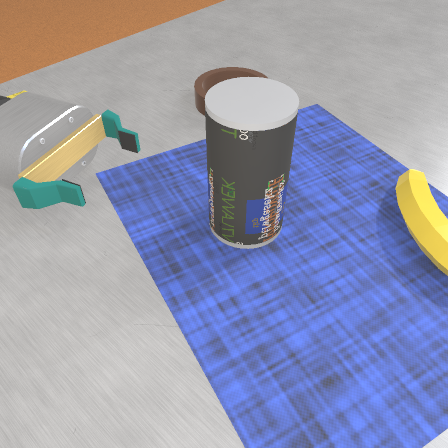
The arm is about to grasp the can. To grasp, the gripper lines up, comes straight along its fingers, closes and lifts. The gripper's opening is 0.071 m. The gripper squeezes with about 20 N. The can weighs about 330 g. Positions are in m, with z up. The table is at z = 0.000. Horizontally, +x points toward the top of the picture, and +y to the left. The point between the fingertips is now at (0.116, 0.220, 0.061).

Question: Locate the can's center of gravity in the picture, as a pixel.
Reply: (248, 167)
